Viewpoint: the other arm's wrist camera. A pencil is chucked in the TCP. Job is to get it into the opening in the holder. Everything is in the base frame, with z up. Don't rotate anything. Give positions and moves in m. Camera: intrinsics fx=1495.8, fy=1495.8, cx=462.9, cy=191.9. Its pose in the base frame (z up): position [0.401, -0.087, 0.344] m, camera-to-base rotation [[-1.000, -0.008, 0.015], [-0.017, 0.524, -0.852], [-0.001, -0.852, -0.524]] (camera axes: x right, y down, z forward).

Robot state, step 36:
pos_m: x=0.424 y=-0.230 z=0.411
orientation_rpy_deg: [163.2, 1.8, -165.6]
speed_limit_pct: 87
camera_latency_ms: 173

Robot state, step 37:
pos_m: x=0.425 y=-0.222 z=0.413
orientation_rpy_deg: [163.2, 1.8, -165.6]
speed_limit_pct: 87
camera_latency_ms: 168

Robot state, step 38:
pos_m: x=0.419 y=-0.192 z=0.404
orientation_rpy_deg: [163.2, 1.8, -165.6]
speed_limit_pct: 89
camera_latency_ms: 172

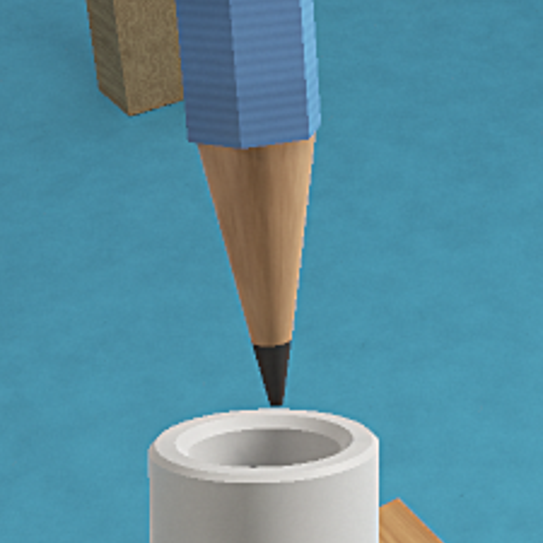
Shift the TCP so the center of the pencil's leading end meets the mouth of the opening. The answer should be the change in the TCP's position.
x=0.001 y=-0.002 z=-0.005
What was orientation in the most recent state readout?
[163.2, 1.8, -165.6]
